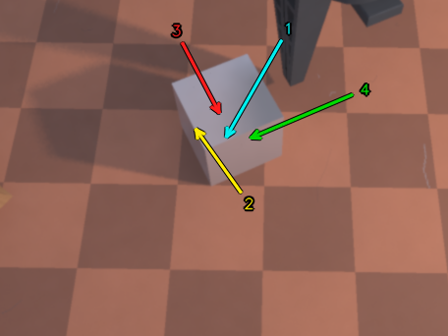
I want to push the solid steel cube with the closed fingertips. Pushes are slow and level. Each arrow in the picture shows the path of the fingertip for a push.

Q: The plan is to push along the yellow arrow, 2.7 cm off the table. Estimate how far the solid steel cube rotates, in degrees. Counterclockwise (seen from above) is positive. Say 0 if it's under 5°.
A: -39
